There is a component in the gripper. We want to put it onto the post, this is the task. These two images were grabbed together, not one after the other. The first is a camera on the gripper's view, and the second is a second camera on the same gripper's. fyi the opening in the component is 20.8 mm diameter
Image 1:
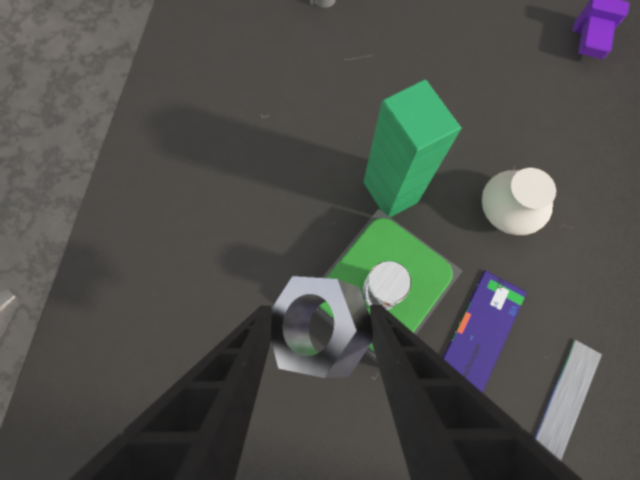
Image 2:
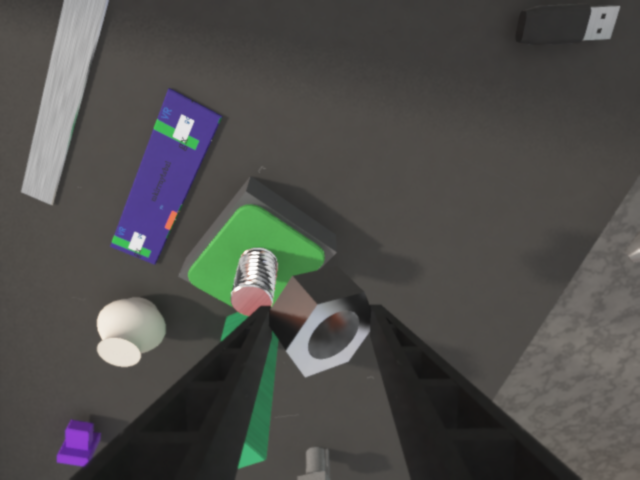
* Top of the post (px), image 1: (390, 281)
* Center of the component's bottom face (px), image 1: (332, 328)
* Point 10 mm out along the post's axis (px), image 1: (393, 276)
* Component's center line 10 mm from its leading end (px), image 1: (318, 325)
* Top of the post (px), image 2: (251, 301)
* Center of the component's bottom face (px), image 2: (309, 306)
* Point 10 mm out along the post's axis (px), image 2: (248, 317)
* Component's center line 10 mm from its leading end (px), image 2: (323, 322)
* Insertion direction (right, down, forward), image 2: [-0.01, -0.56, 0.83]
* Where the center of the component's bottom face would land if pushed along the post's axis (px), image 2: (310, 260)
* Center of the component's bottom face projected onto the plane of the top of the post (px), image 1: (330, 333)
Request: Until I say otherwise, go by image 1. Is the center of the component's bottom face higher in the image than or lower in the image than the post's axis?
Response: Lower
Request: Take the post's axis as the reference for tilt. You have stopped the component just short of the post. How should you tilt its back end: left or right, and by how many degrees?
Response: Right, 31°
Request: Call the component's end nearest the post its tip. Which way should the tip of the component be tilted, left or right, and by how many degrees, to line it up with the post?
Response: Left, 31 degrees
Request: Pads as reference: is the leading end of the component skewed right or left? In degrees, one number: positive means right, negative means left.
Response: 31
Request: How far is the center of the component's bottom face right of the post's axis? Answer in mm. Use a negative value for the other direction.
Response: -27.1
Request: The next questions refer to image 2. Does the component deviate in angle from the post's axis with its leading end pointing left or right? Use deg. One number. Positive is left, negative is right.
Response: 30
